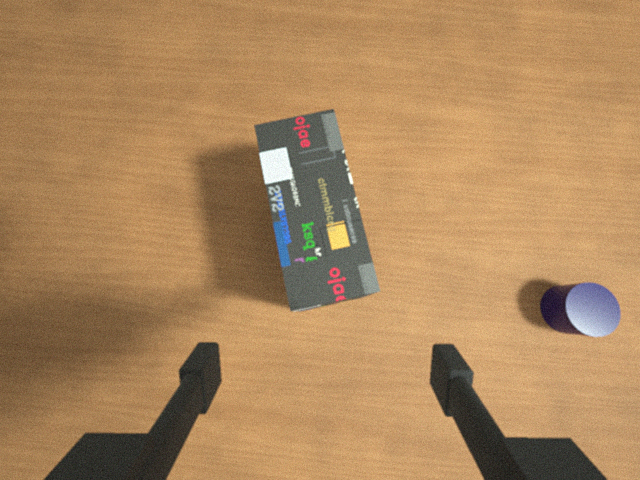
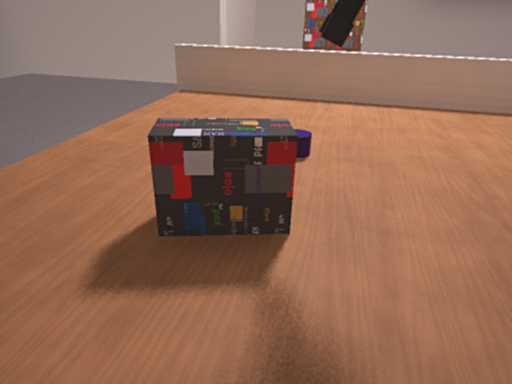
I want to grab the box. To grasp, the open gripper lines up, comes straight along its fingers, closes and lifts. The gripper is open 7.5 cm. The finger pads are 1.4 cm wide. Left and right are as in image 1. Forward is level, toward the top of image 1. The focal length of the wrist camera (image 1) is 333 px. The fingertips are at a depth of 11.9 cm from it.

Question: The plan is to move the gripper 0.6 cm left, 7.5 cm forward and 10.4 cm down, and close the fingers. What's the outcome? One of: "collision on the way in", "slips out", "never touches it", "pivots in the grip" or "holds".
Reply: holds
